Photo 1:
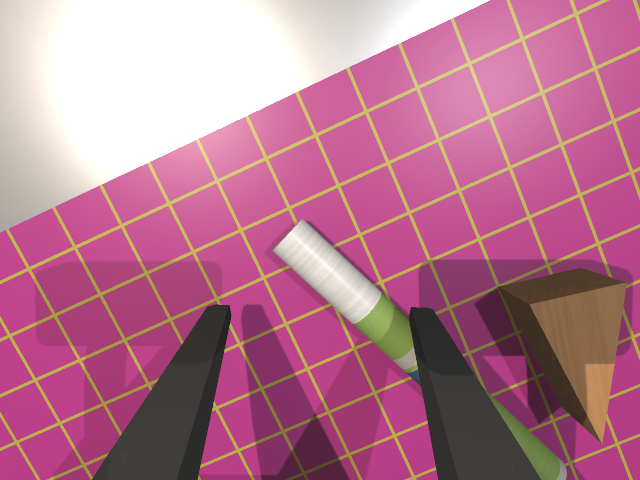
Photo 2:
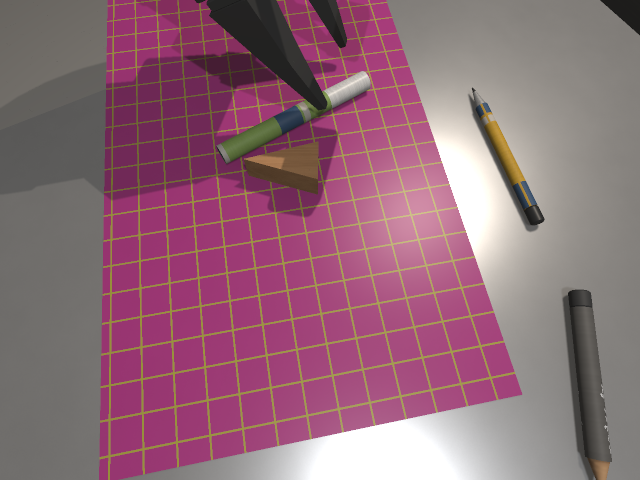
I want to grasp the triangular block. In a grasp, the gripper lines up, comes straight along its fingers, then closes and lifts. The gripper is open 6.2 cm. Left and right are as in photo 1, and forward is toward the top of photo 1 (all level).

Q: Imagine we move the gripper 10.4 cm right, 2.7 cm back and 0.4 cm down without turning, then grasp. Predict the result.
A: It's held firmly, and lifts cleanly.

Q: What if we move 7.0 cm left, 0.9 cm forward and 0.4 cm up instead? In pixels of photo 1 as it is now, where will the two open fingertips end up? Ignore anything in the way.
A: (17, 286) and (203, 288)

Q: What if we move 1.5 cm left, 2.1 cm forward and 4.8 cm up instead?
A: (111, 283) and (391, 286)

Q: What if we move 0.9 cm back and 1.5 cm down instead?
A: (239, 321) and (400, 323)

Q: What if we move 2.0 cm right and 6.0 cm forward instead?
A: (285, 131) and (475, 133)
